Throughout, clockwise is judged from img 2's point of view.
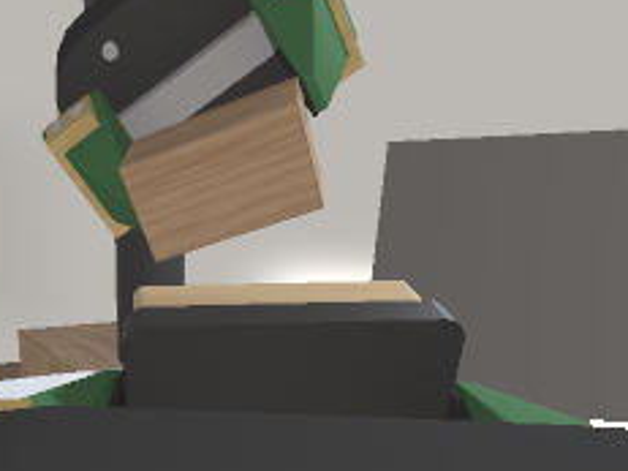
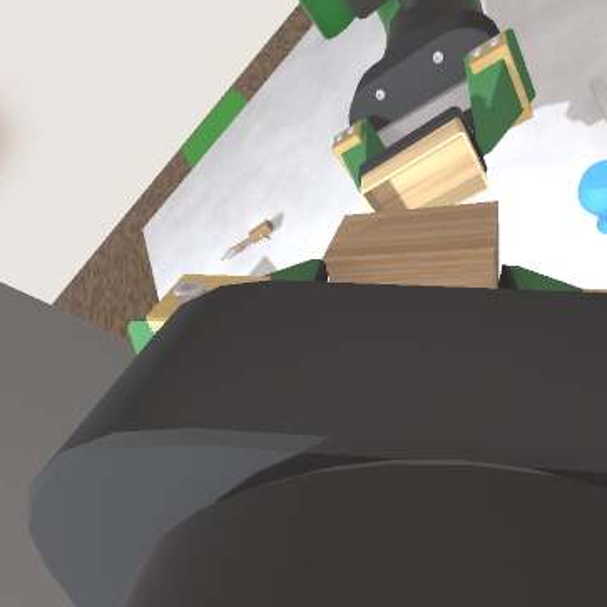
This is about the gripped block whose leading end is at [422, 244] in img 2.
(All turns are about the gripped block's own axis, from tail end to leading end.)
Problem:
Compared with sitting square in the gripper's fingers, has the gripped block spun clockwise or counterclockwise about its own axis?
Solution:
Counterclockwise
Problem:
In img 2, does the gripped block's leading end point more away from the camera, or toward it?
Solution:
Away
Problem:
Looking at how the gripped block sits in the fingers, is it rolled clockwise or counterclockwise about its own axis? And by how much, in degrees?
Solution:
Counterclockwise, 12°
